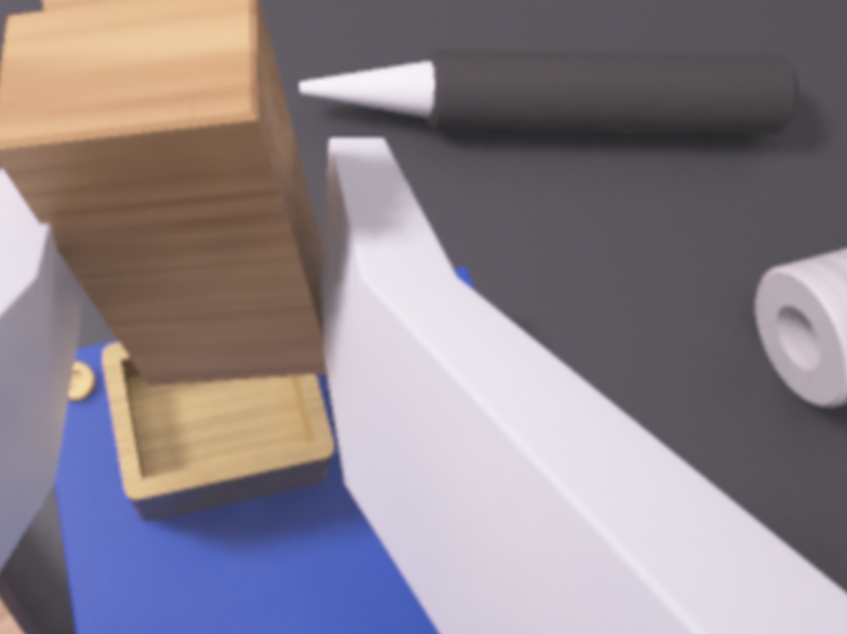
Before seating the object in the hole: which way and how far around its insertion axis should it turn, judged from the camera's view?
counterclockwise 12°
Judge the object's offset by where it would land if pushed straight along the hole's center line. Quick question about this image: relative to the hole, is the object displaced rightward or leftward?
It's displaced rightward.
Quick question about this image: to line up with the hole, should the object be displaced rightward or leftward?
It should be displaced leftward.
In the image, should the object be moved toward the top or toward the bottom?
Top
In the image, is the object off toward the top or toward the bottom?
Bottom
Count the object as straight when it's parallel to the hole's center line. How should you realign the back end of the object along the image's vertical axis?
Tilt it down
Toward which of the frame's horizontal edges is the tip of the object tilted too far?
Toward the bottom edge
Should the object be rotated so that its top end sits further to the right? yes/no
yes
